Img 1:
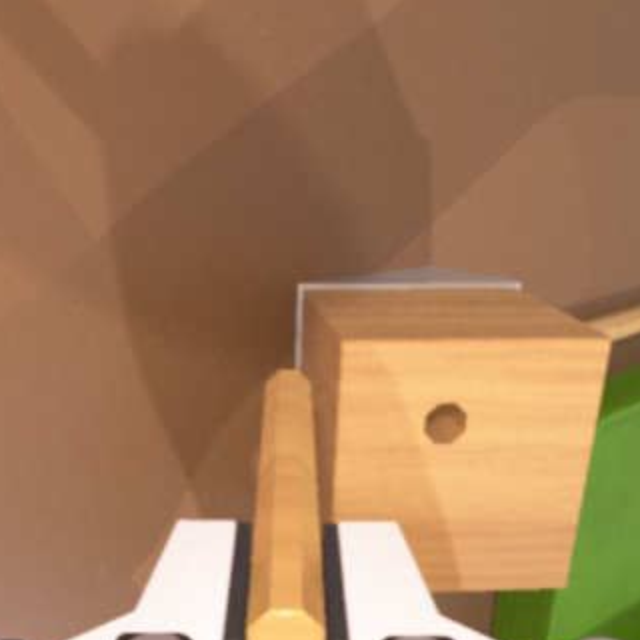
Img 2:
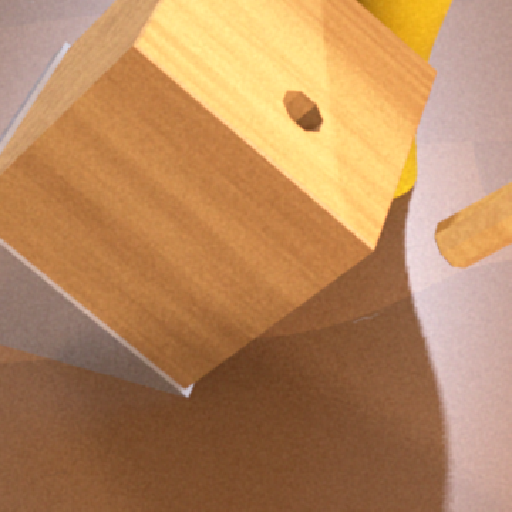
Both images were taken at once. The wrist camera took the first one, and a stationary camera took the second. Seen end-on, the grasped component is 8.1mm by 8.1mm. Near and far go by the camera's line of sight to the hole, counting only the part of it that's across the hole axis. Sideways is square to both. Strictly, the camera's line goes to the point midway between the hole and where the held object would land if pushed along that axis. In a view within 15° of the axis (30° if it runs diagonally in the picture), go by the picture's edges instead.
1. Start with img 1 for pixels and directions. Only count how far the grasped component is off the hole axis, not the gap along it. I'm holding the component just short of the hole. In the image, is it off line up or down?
up
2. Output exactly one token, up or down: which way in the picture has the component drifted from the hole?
up
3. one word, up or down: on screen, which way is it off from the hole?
up
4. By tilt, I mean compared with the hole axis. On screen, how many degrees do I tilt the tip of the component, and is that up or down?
2.0°, down
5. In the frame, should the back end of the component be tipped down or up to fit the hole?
up
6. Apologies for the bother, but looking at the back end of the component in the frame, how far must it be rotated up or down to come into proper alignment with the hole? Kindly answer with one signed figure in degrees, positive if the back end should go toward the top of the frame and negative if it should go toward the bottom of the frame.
+2.0°
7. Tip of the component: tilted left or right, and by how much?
Right by 7.2°
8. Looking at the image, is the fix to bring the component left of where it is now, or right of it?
The fix is to bring it right.
